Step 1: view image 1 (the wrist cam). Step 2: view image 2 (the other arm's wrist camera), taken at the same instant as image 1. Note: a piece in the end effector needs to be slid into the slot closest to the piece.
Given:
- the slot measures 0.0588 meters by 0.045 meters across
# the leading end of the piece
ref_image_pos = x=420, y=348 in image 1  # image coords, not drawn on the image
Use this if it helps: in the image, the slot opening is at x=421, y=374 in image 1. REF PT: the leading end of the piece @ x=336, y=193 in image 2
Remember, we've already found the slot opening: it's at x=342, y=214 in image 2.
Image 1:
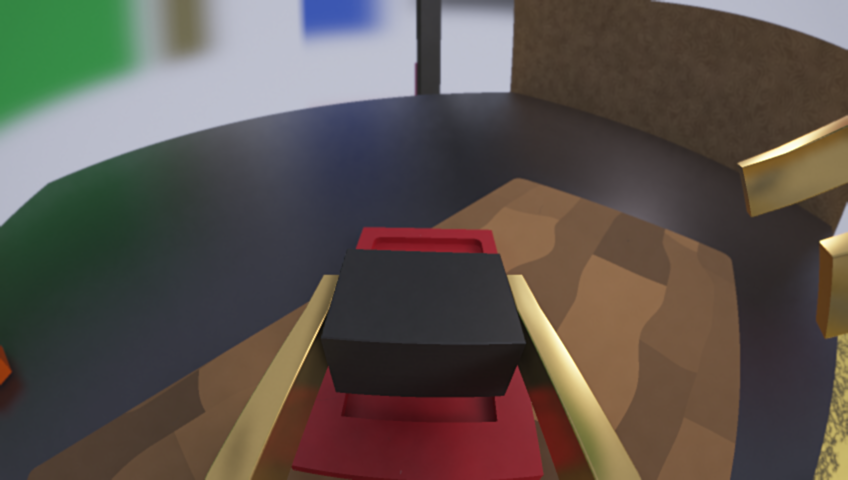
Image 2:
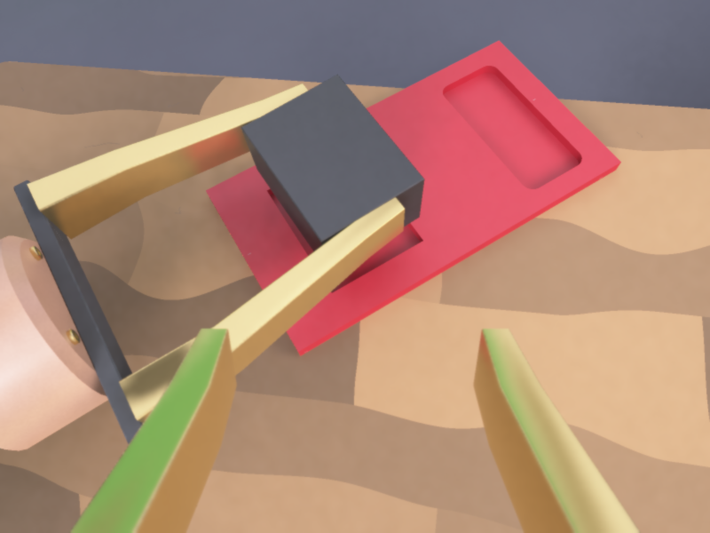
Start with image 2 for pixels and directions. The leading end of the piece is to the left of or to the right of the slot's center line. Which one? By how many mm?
1.4 mm left

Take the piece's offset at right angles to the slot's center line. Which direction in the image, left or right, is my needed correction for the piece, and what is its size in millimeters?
Right, 1.4 mm

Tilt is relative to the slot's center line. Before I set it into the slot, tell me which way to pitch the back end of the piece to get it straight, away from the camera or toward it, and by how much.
Away from the camera by 3°

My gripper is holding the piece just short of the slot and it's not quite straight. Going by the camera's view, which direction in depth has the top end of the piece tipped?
Toward the camera

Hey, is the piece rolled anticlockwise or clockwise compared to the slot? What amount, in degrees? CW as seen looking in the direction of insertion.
2 degrees anticlockwise

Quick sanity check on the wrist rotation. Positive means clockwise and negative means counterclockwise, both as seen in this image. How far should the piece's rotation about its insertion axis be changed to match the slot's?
2°

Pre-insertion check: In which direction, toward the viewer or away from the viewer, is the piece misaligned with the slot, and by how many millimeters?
Toward the viewer, 0.7 mm
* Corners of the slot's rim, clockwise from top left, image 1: x=359, y=331, x=487, y=335, x=497, y=421, x=340, y=416
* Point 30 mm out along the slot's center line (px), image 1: x=420, y=325
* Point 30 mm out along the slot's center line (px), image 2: x=337, y=175
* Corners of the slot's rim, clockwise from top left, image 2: x=266, y=190, x=352, y=145, x=423, y=240, x=331, y=293
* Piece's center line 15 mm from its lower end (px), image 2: x=333, y=173
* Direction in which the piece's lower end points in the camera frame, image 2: [0.05, 0.38, 0.92]
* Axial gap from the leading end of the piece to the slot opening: 18.8 mm
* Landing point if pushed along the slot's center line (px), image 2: x=339, y=216
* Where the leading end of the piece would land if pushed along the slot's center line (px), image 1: x=421, y=377
